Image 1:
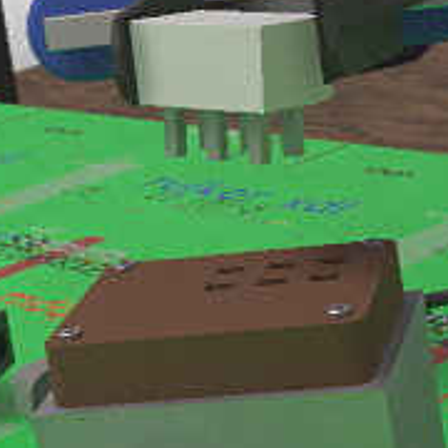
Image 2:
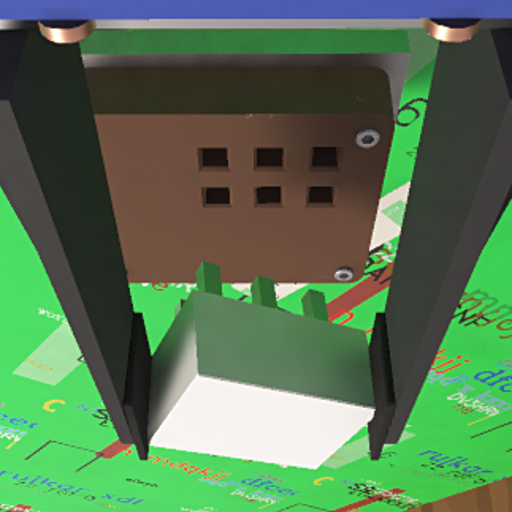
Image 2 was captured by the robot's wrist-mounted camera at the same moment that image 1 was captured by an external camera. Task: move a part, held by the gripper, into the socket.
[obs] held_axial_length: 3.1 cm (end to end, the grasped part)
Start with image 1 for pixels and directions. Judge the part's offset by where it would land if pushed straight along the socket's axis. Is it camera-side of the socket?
Yes.
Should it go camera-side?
No.
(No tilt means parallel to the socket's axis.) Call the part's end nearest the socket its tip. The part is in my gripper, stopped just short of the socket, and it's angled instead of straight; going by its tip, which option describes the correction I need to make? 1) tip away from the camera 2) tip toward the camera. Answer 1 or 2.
1
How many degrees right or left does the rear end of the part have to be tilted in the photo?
7° left.
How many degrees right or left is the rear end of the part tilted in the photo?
7° right.
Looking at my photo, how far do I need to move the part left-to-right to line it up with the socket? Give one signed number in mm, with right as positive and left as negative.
+6 mm
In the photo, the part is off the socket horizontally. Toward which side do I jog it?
The right side
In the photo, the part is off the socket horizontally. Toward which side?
The left side
